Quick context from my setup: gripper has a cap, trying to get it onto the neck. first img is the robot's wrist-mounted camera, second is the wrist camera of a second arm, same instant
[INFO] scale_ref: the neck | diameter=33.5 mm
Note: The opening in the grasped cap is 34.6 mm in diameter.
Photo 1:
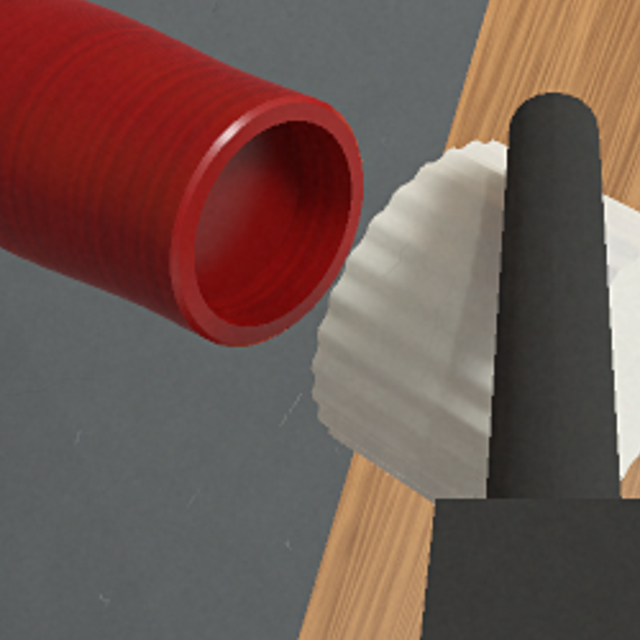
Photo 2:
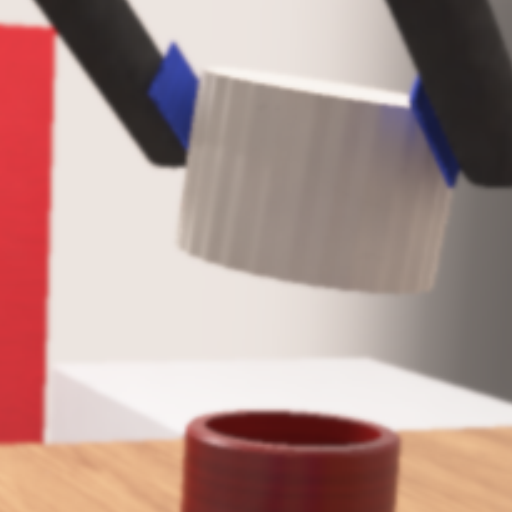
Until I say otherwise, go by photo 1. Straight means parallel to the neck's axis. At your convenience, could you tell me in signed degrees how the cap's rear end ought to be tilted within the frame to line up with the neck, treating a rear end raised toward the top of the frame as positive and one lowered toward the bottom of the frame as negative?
+6°
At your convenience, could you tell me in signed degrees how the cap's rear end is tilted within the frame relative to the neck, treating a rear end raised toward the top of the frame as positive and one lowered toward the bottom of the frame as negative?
-6°
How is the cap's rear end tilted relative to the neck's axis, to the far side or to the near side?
far side
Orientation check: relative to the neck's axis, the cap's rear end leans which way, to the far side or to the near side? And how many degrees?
5° to the far side
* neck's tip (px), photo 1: [277, 224]
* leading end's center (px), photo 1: [429, 294]
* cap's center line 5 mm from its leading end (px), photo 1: [462, 313]
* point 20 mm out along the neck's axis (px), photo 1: [396, 277]
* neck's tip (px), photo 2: [292, 428]
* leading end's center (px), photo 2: [303, 263]
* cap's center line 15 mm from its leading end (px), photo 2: [321, 162]
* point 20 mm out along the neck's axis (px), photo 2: [301, 298]
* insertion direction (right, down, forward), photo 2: [-0.04, 0.97, 0.23]
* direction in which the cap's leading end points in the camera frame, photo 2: [-0.15, 0.94, 0.30]
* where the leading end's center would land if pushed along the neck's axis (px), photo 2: [292, 428]
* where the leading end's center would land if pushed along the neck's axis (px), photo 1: [276, 227]
